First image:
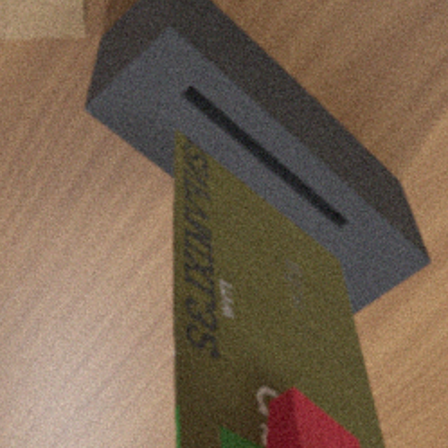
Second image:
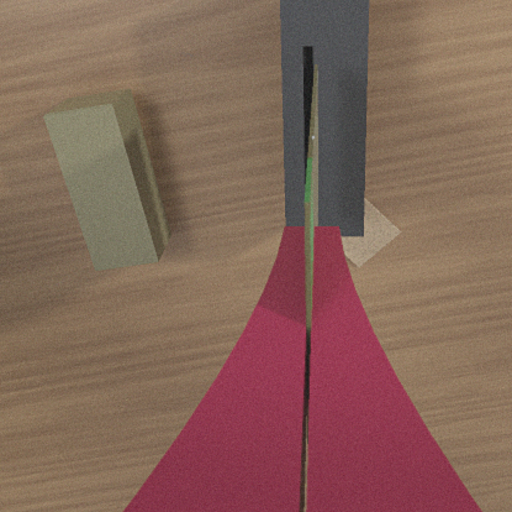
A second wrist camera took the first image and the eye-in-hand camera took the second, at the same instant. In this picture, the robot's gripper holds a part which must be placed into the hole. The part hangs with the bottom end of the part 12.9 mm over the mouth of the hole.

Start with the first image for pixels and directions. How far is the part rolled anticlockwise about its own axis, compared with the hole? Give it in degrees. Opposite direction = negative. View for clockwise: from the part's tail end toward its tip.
0
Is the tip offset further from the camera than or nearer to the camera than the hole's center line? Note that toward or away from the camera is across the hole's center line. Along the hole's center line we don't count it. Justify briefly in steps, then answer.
The first image: tip at (263, 200), hole at (271, 162)
The second image: tip at (316, 147), hole at (308, 128)
Let g be the gap along the axis, d the offset away from the first image's camera, and s the offset to the right in the first image
s ≈ -3.1 mm
In the first image it looks 8.0 mm out along the axis: 0.58 g + 0.81 d + 0.01 s = 8.0
In the second image it looks 5.6 mm out along the axis: 0.36 g - 0.81 d - 0.47 s = 5.6
Solving: g = 13.0 mm, d = 0.6 mm
Answer: Further
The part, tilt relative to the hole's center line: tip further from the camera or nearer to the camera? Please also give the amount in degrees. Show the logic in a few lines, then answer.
If it were straight, the part would be seen about 39° from end-on
It's seen about 39° from end-on
Its tail end leans 39 - 39 = 0°
Answer: 0°
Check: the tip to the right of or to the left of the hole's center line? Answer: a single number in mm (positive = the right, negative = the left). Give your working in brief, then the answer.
Tip at (263, 200), hole at (271, 162)
Gap along the axis ≈ 12.9 mm
Pushed straight in, it lands at (258, 166)
Its miss has a component of 12.9 px to the left
Scale that way ≈ 4.21 px/mm
Offset = 12.9 / 4.21 = 3.1 mm
Answer: -3.1
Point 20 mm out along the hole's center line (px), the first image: (280, 216)
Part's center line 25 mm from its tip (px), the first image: (275, 278)
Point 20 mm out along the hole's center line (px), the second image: (306, 152)
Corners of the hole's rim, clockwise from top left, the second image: (302, 46), (312, 46), (314, 203), (304, 203)
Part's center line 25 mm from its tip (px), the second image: (315, 182)
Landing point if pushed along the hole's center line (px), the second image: (317, 132)
